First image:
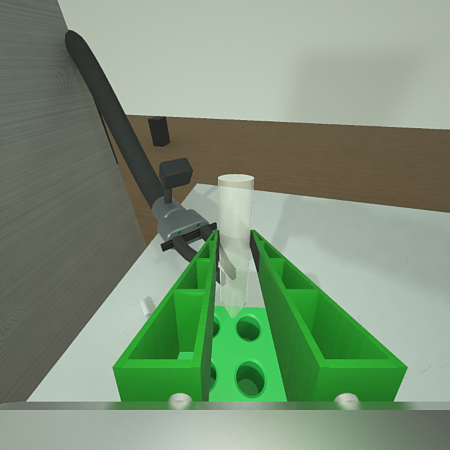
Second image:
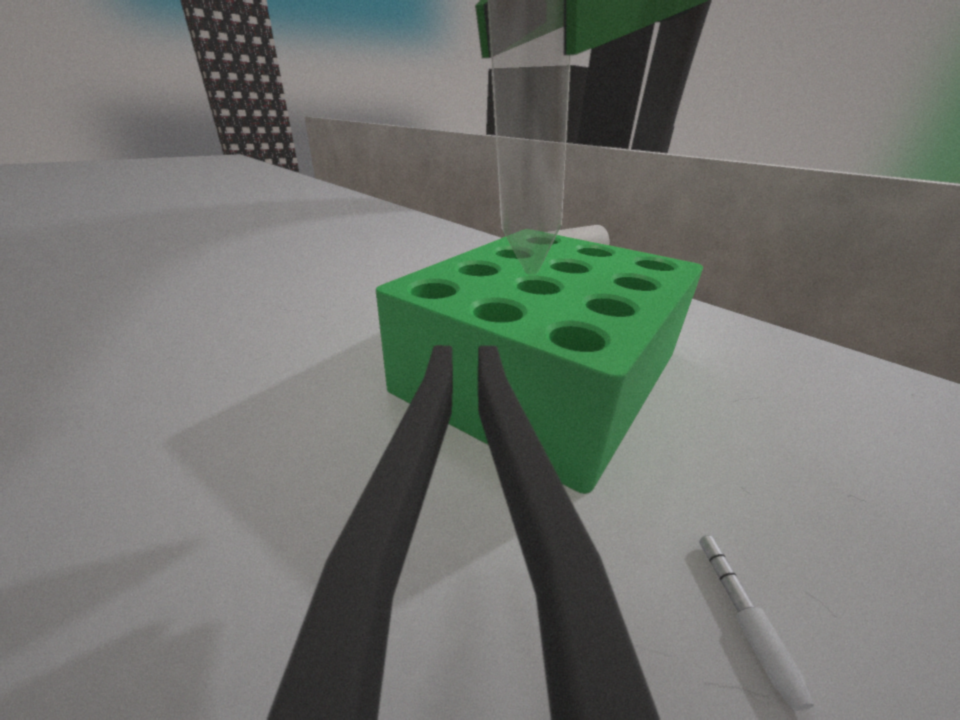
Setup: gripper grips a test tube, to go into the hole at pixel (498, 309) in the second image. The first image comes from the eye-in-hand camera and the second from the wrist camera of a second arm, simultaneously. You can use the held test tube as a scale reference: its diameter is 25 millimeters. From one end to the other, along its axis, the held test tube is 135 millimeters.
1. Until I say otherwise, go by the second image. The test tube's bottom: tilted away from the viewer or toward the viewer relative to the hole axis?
Away
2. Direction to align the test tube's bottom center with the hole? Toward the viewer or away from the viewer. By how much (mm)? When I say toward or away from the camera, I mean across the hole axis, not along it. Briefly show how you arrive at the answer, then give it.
The second image: bottom at [531, 270], hole at [498, 309]
The first image: bottom at [233, 315], hole at [248, 326]
Let g be the gap along the axis, d the offset away from the second image's camera, and s the offset to the right in the second image
s ≈ 14.3 mm
In the second image it looks 18.2 mm out along the axis: 0.91 g + 0.42 d - 0.02 s = 18.2
In the first image it looks 7.1 mm out along the axis: 0.41 g - 0.7 d - 0.59 s = 7.1
Solving: g = 24.1 mm, d = -8.1 mm
Answer: Away, 8.1 mm
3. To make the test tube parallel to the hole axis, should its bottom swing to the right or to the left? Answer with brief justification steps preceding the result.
Bottom at [531, 270]
50 mm back along its center line: [531, 152]
If it were straight, that would be at [545, 146]
The difference has a component of 14.4 px to the left
At about 2.67 px/mm, that's 14.4 / 2.67 = 5.4 mm
Its top leans asin(5.4 / 50) = 6° that way, so its bottom points to the right
Answer: Left
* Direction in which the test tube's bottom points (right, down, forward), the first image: [0.01, 0.90, 0.43]
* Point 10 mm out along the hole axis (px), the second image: [499, 290]
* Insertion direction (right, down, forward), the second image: [-0.03, 0.84, 0.54]
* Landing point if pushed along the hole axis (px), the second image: [526, 318]
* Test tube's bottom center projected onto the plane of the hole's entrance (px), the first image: [233, 326]
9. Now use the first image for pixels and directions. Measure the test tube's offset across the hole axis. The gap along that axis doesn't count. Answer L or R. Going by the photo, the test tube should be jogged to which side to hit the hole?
R
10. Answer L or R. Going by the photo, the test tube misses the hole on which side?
L
